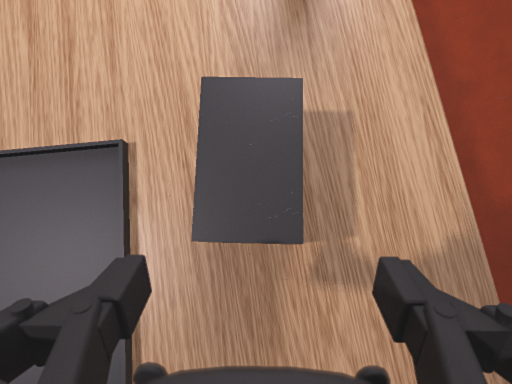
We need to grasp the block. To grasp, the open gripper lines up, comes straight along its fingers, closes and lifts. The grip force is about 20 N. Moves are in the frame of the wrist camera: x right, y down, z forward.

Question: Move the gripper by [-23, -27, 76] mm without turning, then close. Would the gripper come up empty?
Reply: Yes.

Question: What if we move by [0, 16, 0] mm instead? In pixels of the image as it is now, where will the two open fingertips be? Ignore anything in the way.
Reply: [149, 322] and [374, 324]

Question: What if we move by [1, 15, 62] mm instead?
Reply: [192, 270] and [330, 272]

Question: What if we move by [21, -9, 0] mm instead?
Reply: [212, 244] and [438, 245]

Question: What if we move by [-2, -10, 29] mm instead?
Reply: [169, 230] and [342, 231]

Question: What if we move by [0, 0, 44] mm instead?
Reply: [182, 248] and [337, 249]

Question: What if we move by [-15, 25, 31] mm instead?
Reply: [141, 311] and [311, 313]
